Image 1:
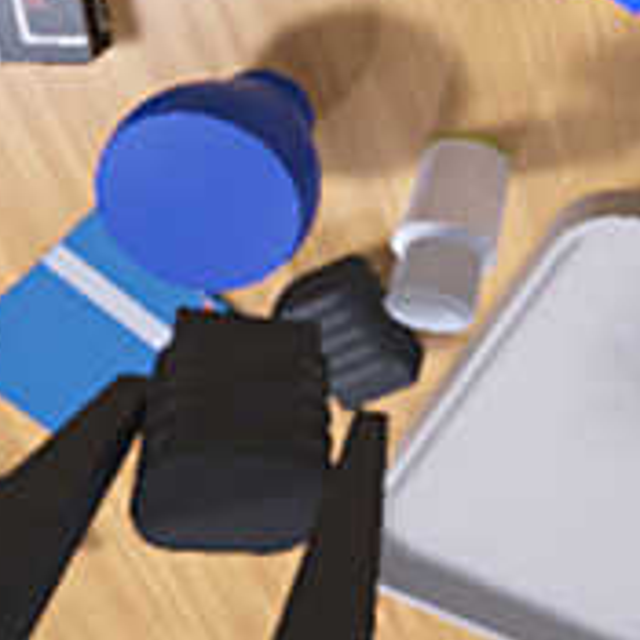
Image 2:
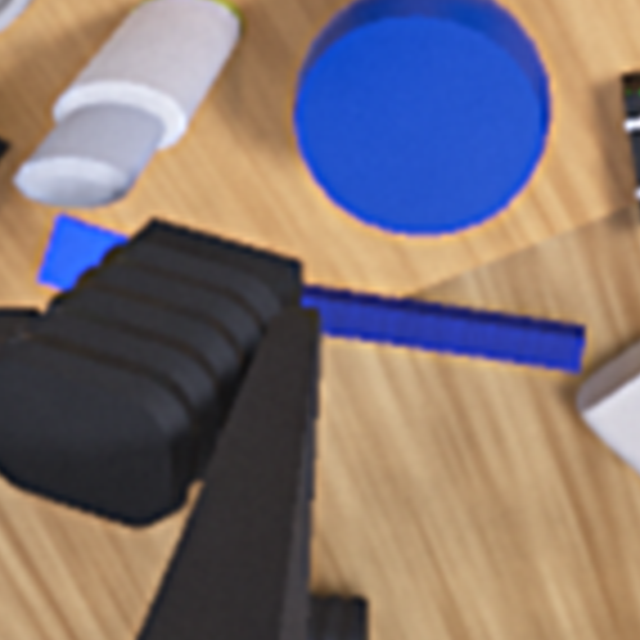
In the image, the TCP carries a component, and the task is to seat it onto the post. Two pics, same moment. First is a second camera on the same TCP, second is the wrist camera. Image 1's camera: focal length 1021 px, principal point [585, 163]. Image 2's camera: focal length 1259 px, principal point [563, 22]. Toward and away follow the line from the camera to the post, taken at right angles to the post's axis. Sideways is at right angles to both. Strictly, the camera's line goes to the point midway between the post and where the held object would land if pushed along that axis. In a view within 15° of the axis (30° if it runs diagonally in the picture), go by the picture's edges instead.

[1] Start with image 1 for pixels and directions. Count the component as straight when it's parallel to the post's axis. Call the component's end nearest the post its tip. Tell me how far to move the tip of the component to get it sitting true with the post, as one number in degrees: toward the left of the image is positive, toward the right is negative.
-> -15°

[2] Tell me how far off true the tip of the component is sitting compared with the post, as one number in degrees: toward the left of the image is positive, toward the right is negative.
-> 15°

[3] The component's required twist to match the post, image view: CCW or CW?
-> CCW

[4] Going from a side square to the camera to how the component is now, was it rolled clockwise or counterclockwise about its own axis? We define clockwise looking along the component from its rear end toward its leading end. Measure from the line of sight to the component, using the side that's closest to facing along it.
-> clockwise

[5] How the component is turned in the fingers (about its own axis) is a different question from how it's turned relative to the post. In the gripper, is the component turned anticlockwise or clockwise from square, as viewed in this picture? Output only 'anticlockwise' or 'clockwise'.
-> clockwise

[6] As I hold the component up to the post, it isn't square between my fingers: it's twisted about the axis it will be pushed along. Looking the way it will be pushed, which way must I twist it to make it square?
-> Counterclockwise
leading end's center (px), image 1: [242, 347]
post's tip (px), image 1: [428, 316]
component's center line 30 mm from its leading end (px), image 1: [234, 481]
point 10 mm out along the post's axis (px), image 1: [420, 348]
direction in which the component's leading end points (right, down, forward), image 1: [-0.24, -0.49, 0.84]
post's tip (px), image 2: [68, 190]
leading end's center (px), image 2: [225, 281]
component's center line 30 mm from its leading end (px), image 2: [96, 420]
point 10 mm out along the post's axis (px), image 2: [43, 225]
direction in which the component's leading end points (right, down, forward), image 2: [0.26, -0.35, 0.90]
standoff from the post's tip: 20.7 mm
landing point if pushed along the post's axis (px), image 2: [258, 203]
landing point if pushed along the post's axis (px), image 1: [277, 280]
